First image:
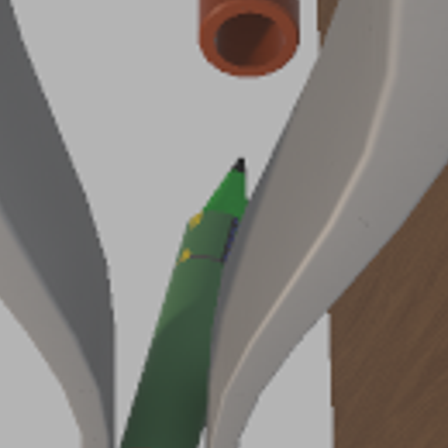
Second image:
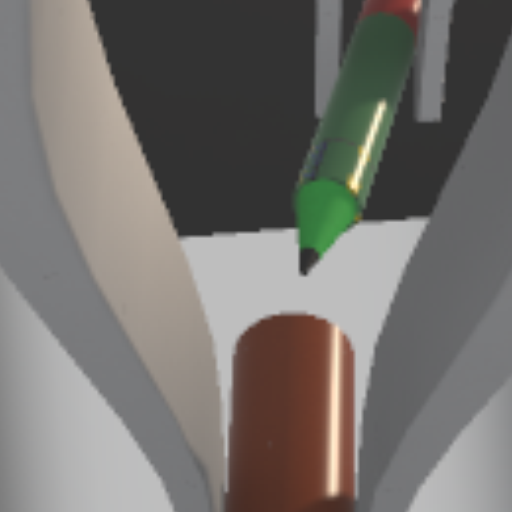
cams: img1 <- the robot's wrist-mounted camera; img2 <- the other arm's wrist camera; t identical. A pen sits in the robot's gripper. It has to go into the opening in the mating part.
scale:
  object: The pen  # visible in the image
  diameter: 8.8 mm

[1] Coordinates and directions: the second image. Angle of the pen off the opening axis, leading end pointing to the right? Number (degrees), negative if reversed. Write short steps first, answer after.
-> Leading end at [303, 273]
50 mm back along its center line: [384, 40]
If it were straight, that would be at [309, 28]
The difference has a component of 76.3 px to the right
At about 7.37 px/mm, that's 76.3 / 7.37 = 10.4 mm
Its rear end leans asin(10.4 / 50) = 12° that way, so its leading end points to the left
=> -12
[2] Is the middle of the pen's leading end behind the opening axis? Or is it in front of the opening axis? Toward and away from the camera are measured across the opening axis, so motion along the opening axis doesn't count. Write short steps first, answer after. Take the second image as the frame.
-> The second image: leading end at [303, 273], opening at [294, 356]
The first image: leading end at [241, 159], opening at [249, 40]
Let g be the gap along the axis, d the offset away from the second image's camera, and s the offset to the right in the second image
s ≈ 0.8 mm
In the second image it looks 9.8 mm out along the axis: 0.68 g - 0.73 d = 9.8
In the first image it looks 14.6 mm out along the axis: 0.66 g + 0.75 d - 0.05 s = 14.6
Solving: g = 18.2 mm, d = 3.5 mm
=> behind
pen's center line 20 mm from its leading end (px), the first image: [208, 276]
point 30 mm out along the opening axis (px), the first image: [250, 208]
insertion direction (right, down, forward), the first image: [0.01, -0.86, 0.51]
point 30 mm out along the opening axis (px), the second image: [298, 186]
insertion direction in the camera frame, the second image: [-0.01, 0.80, -0.61]
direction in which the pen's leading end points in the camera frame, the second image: [-0.22, 0.76, -0.61]
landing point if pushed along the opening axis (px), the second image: [300, 379]
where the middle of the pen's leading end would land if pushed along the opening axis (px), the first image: [241, 61]
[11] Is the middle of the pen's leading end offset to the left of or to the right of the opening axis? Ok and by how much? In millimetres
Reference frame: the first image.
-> left, 1.0 mm
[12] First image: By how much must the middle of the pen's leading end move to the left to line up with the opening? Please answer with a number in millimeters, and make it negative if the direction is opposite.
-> -1.0
